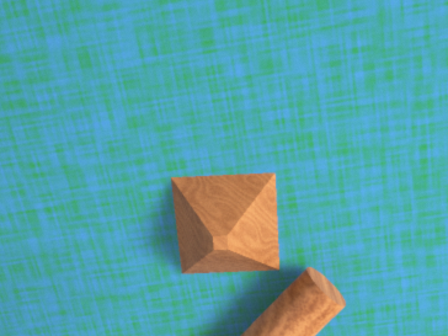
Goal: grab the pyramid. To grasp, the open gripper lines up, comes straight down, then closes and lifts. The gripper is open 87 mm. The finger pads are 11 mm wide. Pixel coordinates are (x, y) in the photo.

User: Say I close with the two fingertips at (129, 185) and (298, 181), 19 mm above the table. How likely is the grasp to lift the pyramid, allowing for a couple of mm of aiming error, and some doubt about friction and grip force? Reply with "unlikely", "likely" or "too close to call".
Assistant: unlikely
